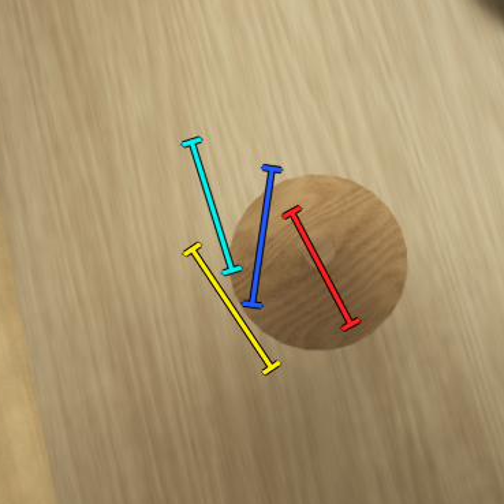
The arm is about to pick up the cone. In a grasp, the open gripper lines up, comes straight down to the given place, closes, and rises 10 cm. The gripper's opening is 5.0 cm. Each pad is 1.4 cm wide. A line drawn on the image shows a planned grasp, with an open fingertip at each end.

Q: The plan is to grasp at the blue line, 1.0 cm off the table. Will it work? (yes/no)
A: no
